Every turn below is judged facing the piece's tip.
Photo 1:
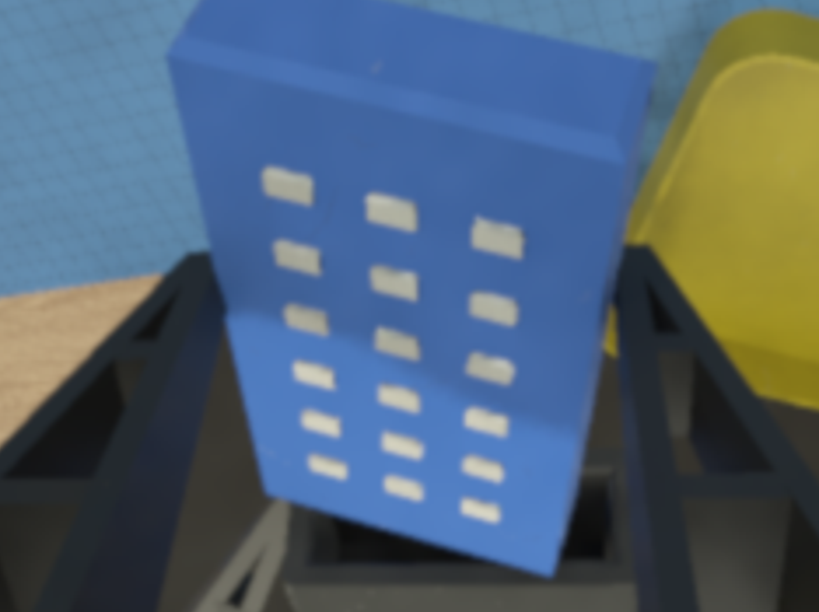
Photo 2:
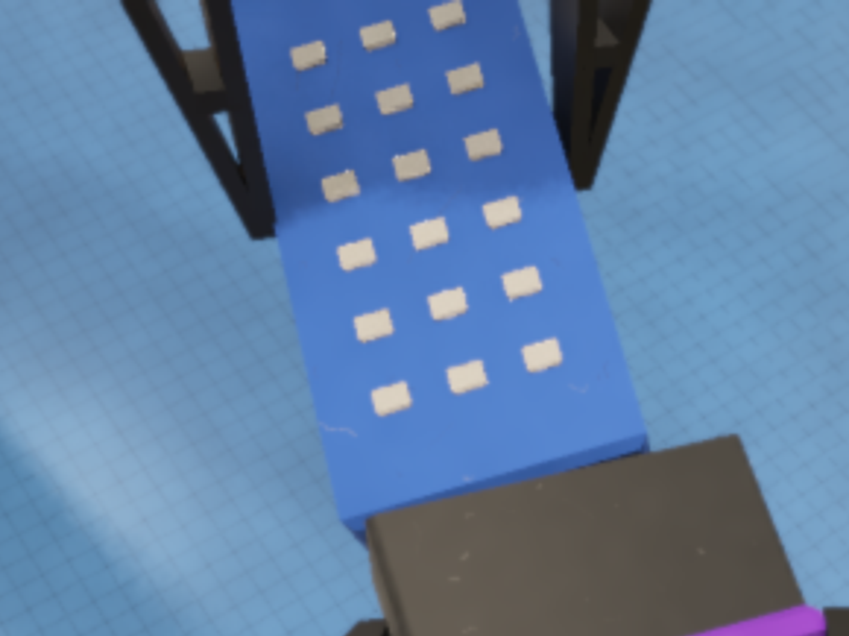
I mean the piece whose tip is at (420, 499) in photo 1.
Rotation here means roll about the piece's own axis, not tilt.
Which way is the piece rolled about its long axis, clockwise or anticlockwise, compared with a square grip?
Anticlockwise
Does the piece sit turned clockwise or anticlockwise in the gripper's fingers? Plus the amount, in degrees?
Anticlockwise, 16°
